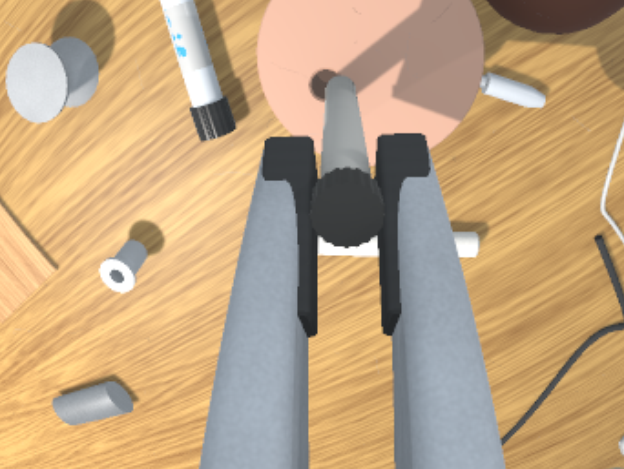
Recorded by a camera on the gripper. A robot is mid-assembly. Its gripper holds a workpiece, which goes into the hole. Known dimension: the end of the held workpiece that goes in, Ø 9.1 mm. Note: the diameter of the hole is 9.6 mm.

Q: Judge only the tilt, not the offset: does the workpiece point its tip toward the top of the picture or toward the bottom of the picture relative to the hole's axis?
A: Up
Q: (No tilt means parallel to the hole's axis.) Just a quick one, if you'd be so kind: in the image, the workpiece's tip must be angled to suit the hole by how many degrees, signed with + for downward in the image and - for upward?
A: +4°
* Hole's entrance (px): (326, 85)
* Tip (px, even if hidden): (340, 89)
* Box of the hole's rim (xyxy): [311, 69, 341, 100]
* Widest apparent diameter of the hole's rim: 31 px
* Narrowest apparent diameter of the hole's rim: 30 px
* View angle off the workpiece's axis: 14 deg
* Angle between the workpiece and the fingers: 33 deg
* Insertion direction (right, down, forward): [0.02, -0.38, 0.93]
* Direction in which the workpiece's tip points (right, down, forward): [0.00, -0.44, 0.90]
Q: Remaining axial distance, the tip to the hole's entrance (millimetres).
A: Can't tell exactly when looking along the axis: roughly 0 to 4 mm. A look from the side would help.
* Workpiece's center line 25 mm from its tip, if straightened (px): (340, 105)
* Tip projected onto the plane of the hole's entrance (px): (340, 88)
